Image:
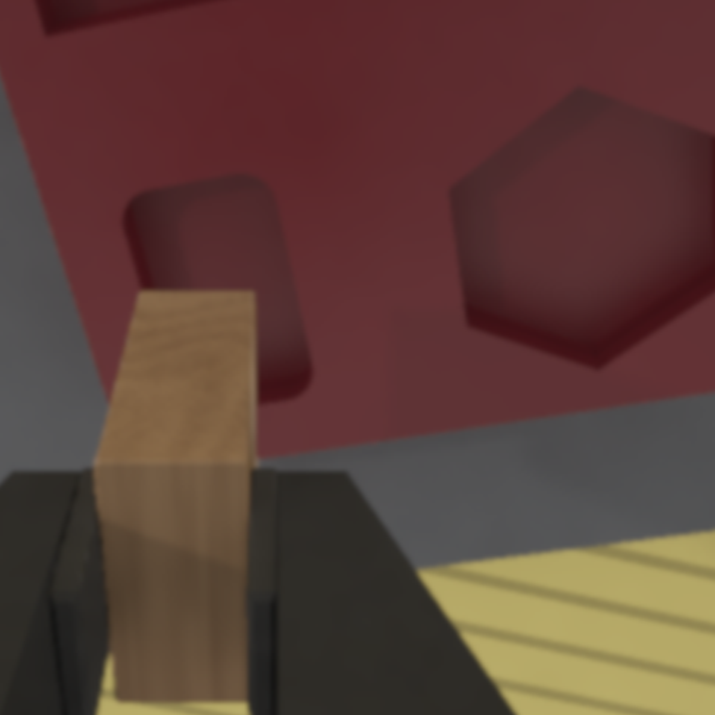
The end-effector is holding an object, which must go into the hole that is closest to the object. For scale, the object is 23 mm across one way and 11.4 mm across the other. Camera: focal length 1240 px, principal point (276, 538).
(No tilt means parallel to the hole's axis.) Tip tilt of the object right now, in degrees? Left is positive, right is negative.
+2°
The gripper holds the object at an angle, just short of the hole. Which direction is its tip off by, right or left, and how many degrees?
Left, 2 degrees
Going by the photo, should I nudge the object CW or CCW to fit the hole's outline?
Nudge it 12° CCW.
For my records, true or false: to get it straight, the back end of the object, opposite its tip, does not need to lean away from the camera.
False
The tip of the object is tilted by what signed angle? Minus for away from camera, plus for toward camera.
-5°
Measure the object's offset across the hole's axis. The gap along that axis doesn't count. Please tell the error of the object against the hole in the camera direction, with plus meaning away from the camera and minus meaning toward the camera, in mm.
-3 mm
